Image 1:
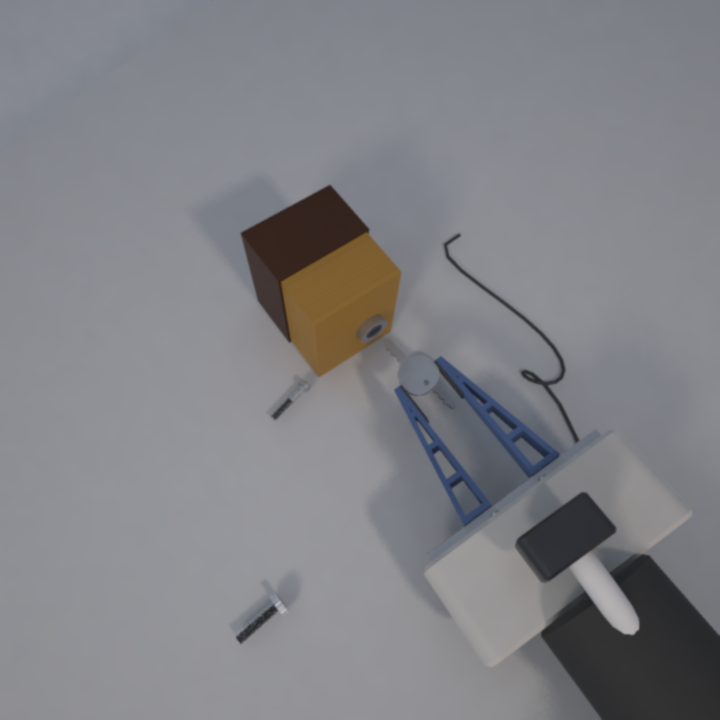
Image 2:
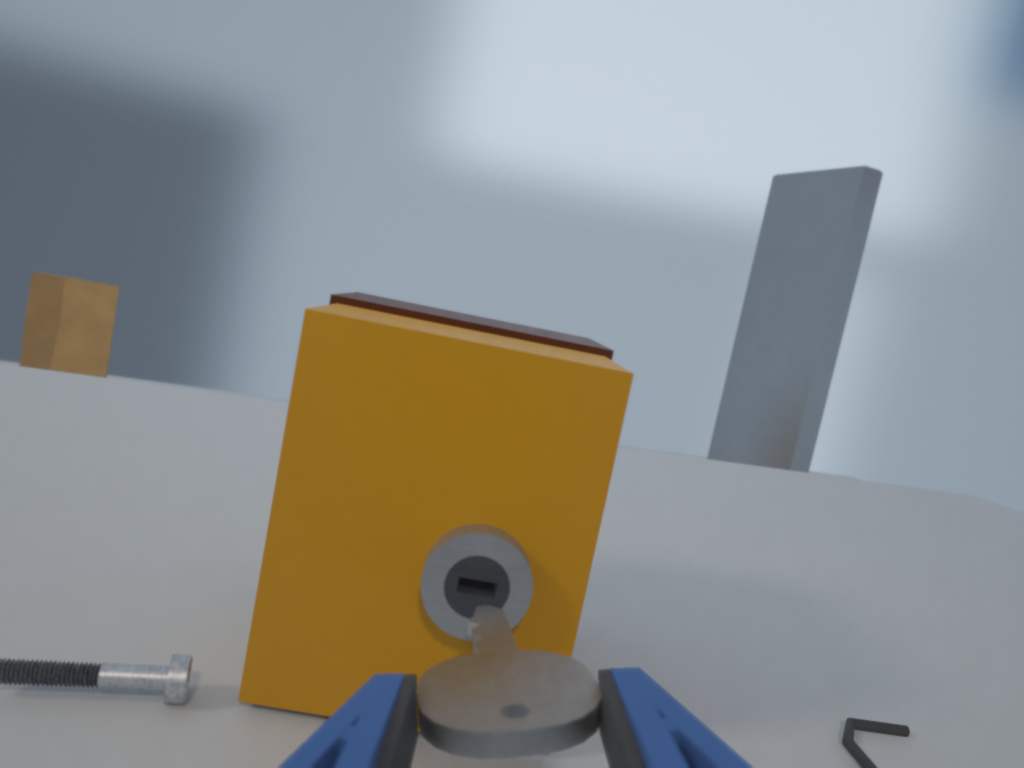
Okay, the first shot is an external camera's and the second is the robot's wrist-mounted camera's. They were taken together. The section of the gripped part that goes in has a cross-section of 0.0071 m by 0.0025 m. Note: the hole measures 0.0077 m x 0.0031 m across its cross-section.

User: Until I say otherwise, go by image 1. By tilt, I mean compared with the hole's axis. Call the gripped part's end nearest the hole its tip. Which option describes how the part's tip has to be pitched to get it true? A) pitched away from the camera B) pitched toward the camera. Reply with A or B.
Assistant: B
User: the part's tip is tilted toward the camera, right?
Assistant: no
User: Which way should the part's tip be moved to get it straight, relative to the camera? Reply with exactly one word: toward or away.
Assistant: toward
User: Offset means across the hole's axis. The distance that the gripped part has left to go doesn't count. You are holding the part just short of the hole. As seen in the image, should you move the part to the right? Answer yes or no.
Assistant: No
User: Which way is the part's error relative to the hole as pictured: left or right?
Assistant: Right
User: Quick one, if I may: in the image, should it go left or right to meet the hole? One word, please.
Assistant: left
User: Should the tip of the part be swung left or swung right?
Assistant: It should be swung right.
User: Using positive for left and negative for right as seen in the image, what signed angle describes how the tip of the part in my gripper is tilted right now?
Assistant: 6°
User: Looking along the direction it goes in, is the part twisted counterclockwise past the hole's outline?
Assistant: Yes.
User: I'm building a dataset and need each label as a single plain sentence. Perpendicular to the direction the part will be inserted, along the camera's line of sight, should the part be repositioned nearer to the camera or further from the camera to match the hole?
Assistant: It should be repositioned nearer to the camera.
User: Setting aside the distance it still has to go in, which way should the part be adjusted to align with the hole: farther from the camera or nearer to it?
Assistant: Nearer
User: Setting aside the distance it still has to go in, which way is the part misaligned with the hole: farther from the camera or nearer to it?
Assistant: Farther
